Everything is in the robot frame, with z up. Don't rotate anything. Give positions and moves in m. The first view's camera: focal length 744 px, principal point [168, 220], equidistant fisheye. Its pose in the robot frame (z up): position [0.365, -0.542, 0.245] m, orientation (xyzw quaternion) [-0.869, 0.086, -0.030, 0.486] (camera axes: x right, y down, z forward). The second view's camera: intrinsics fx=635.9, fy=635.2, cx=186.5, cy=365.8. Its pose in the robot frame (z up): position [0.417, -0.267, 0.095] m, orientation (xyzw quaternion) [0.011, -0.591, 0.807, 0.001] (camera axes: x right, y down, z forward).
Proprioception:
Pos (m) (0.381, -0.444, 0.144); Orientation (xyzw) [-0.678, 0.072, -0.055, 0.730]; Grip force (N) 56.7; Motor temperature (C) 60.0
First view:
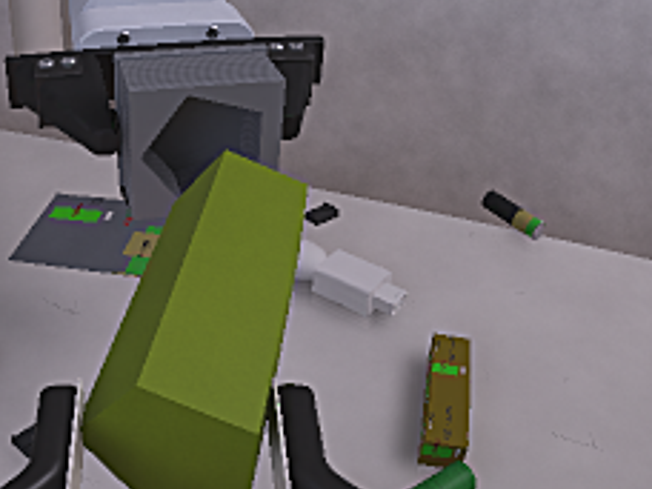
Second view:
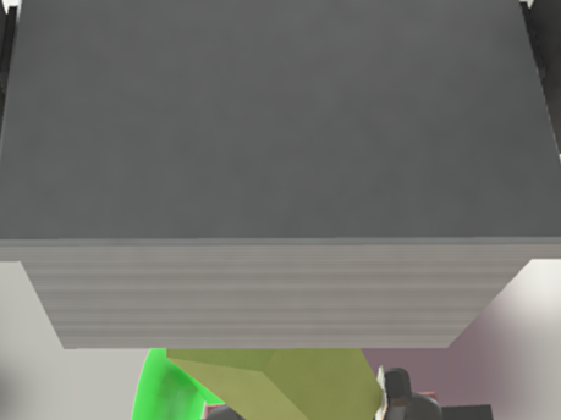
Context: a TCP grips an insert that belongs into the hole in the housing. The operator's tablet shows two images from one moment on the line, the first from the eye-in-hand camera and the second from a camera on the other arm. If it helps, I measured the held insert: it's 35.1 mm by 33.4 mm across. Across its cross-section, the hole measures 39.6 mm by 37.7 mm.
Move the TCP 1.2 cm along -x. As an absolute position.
(0.369, -0.444, 0.144)
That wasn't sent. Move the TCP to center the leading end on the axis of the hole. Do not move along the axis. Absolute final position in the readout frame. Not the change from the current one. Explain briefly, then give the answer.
Now at (0.381, -0.444, 0.144)
Move by (0.000, 0.000, -0.007)
x: 0.381 + 0.000 = 0.381
y: -0.444 + 0.000 = -0.444
z: 0.144 - 0.007 = 0.137
Final answer: (0.381, -0.444, 0.137)
